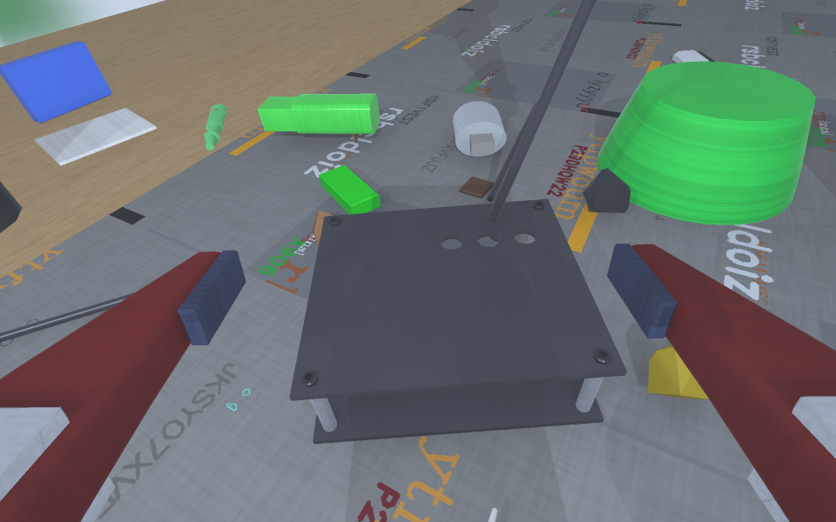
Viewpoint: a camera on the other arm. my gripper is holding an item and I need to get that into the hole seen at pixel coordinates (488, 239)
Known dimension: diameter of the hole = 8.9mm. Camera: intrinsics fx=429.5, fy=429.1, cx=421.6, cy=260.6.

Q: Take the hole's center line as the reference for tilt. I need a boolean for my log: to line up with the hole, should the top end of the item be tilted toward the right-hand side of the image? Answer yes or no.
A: no

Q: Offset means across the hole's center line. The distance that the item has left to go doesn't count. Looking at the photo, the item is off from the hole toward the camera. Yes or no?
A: No

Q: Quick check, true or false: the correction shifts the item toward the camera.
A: True

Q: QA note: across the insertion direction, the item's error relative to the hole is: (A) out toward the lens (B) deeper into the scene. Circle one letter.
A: B

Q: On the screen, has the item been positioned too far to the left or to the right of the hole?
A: It has been positioned too far to the right.

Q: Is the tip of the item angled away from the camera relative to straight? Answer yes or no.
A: yes
